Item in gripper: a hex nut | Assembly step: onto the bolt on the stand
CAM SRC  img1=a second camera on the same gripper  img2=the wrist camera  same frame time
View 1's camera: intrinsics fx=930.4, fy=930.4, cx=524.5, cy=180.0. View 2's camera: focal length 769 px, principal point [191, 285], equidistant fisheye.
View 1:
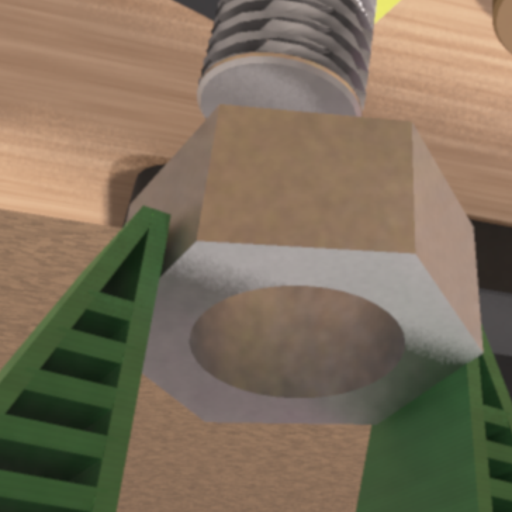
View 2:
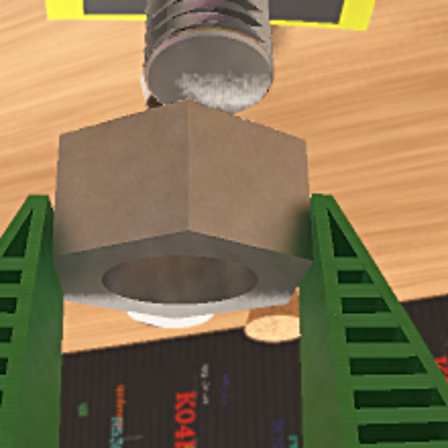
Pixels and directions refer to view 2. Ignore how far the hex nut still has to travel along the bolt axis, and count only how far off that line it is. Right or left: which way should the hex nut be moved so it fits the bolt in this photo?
right

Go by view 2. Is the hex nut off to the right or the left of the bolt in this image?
The left

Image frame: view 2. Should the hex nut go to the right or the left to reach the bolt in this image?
The right

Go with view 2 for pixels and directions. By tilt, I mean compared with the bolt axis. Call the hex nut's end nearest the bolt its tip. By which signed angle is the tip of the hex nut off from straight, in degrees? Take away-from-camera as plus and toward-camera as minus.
-9°

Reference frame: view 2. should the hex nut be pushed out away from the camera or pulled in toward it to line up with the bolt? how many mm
pulled in toward the camera, 3.0 mm

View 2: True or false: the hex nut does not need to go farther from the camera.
True

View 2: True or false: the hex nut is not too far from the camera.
False
